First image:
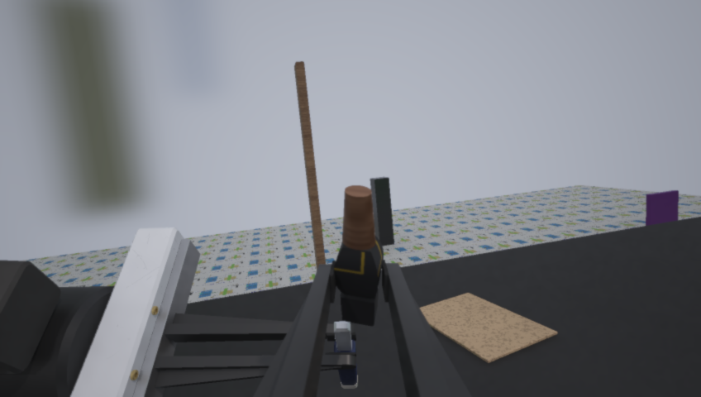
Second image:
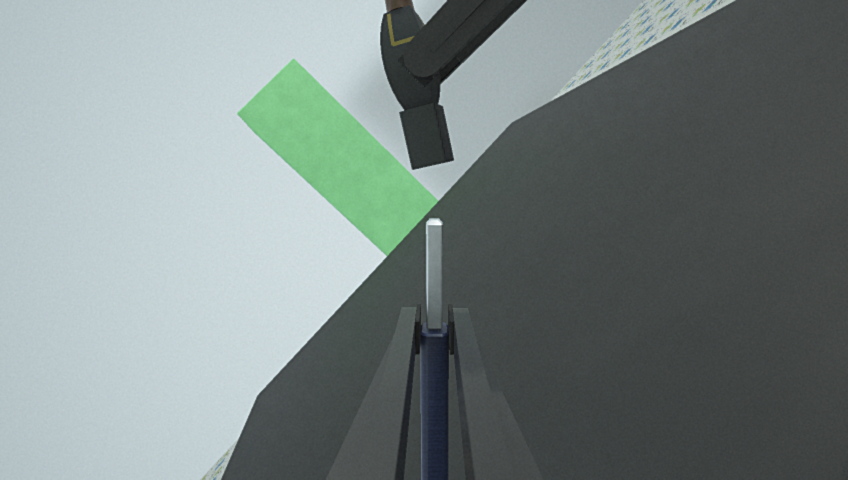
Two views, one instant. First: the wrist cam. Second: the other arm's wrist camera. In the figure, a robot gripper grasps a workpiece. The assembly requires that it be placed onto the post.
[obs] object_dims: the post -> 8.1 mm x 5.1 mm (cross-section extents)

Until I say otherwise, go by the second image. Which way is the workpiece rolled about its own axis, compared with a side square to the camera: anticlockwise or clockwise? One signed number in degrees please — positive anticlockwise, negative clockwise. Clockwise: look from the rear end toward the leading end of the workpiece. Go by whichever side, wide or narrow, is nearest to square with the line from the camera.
-13
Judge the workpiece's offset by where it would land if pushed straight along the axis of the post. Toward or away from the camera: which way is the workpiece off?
Away from the camera
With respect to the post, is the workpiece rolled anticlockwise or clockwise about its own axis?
clockwise
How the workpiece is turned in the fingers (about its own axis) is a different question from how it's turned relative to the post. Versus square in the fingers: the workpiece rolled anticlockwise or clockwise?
clockwise
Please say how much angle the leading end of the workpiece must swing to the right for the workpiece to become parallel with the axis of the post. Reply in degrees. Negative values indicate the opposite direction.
-12
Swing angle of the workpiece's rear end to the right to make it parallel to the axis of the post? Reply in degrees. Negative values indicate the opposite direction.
12
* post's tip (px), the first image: (341, 325)
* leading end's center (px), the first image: (360, 312)
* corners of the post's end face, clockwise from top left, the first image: (335, 322), (348, 322), (348, 329), (335, 329)
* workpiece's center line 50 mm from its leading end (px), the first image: (358, 237)
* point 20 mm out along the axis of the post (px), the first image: (339, 310)
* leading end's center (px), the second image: (433, 165)
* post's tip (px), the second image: (434, 219)
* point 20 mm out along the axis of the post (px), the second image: (434, 154)
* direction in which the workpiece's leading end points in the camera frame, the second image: [0.22, 0.96, 0.16]
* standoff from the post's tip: 16.8 mm
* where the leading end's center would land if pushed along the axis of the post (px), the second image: (433, 216)
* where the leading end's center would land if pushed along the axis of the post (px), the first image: (360, 325)
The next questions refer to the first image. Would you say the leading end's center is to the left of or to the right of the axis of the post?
right
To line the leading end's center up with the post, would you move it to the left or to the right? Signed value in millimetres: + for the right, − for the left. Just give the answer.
-9.0
